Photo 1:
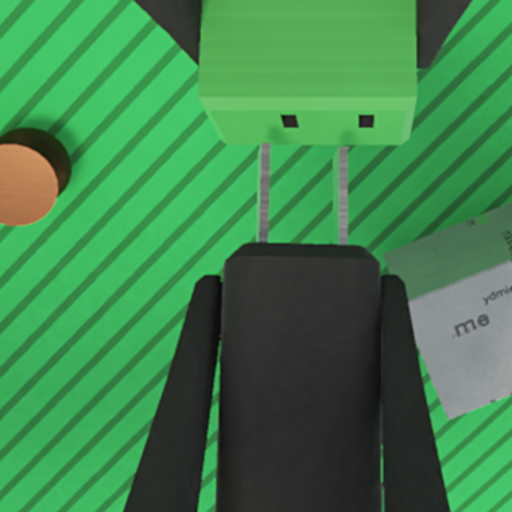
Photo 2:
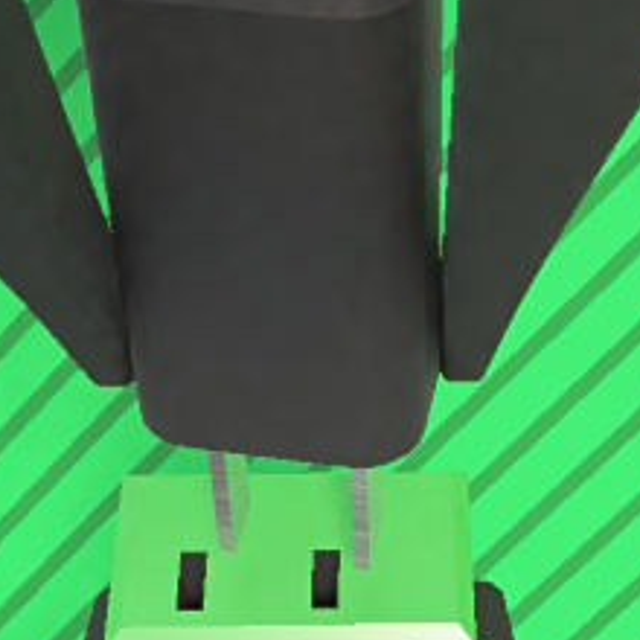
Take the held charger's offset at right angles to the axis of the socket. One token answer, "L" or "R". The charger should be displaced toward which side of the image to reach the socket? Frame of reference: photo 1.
R

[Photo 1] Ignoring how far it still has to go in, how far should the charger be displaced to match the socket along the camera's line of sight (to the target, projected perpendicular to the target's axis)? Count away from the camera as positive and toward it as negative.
-2 mm

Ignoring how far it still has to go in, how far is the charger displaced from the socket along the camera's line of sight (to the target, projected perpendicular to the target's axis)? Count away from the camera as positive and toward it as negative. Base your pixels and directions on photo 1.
+2 mm
